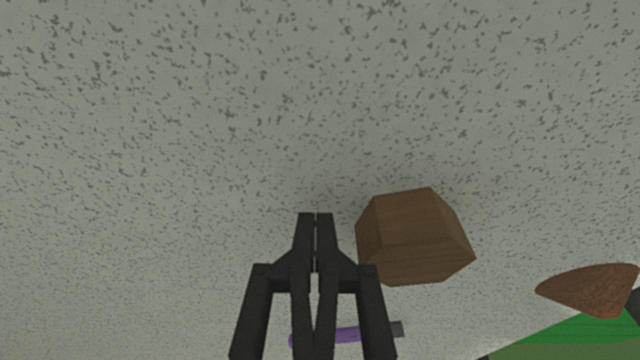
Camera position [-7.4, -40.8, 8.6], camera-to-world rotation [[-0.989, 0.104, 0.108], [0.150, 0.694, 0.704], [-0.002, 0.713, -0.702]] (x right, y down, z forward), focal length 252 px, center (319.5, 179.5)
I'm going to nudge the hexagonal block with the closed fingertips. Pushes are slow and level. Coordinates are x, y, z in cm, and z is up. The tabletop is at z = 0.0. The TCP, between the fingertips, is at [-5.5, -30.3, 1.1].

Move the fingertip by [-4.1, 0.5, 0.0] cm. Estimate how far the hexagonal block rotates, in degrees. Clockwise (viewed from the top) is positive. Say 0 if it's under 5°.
22

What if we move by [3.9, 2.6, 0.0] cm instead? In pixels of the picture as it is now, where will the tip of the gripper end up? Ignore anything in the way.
[258, 251]

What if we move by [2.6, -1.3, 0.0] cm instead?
[257, 210]

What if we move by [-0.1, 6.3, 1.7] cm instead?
[332, 300]
